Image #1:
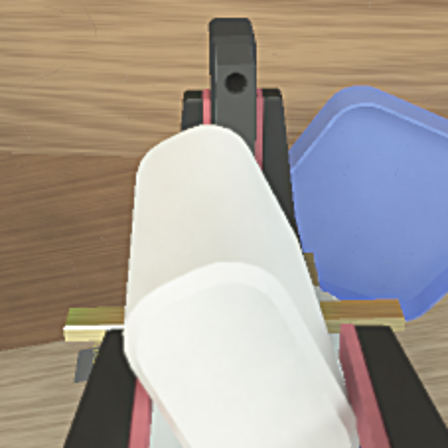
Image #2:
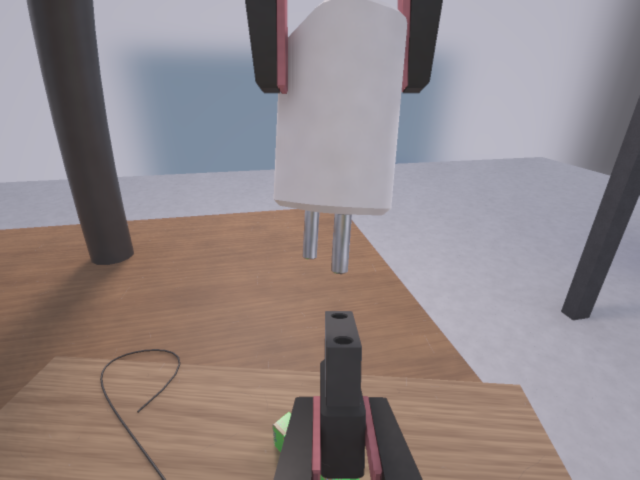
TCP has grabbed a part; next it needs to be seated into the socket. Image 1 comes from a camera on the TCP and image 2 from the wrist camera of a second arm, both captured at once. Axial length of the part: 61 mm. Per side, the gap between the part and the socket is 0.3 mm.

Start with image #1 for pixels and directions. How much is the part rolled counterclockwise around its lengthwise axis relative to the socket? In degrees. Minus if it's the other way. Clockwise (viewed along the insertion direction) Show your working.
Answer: Across its leading end, its midline runs from (205, 181) to (223, 173)
Matched to the socket, that would run from (204, 177) to (224, 176)
So it's rolled about 25° counterclockwise
=> 25

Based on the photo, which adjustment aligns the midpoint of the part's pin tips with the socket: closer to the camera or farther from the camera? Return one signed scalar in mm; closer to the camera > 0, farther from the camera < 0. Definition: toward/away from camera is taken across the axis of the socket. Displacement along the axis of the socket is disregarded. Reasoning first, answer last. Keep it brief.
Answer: Image #1: leading end at (214, 177), socket at (236, 120)
Image #2: leading end at (323, 265), socket at (341, 326)
Let g be the gap along the axis, d the offset away from image #1's camera, and s the offset to the right in image #1
s ≈ -5.8 mm
In image #1 it looks 11.5 mm out along the axis: 0.4 g + 0.91 d + 0.04 s = 11.5
In image #2 it looks 16.7 mm out along the axis: 0.93 g - 0.37 d + 0.04 s = 16.7
Solving: g = 19.9 mm, d = 4.2 mm
=> 4.2

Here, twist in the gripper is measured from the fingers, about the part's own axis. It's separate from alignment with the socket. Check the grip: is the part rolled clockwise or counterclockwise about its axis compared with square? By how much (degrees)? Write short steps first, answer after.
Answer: Across its leading end, its midline runs from (205, 181) to (223, 173)
Square in the fingers, that would run from (204, 177) to (224, 176)
So it's rolled about 27° counterclockwise
=> 27 degrees counterclockwise

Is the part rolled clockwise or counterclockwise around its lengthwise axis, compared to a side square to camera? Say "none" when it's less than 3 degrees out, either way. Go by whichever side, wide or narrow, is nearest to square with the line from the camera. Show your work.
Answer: Across its leading end, its midline runs from (205, 181) to (223, 173)
Square to the camera, that would run from (205, 178) to (224, 175)
So it's rolled about 19° counterclockwise
=> counterclockwise
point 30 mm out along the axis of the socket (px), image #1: (243, 181)
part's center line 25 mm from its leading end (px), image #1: (224, 243)
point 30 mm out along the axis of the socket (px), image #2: (342, 227)
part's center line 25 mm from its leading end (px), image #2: (328, 174)
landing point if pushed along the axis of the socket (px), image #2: (322, 332)
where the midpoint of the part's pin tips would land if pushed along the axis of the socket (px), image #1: (213, 137)

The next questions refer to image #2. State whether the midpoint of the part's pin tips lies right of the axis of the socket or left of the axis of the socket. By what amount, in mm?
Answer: 5.4 mm left
